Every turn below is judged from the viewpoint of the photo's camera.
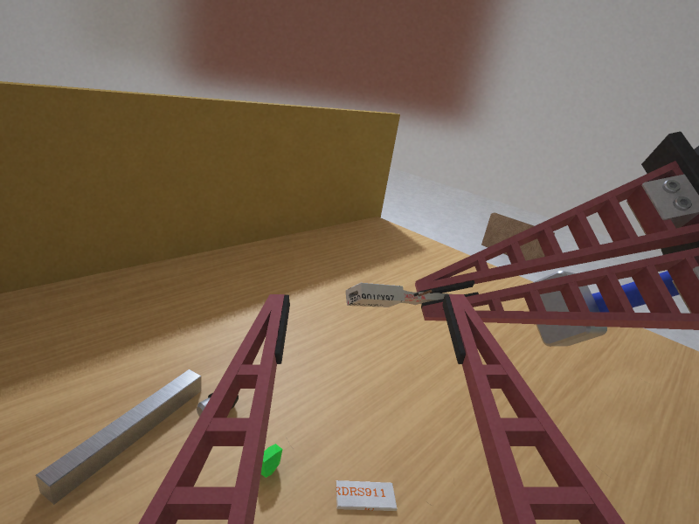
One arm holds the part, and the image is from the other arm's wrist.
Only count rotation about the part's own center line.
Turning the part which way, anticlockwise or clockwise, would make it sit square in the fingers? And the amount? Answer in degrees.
Anticlockwise, 8°
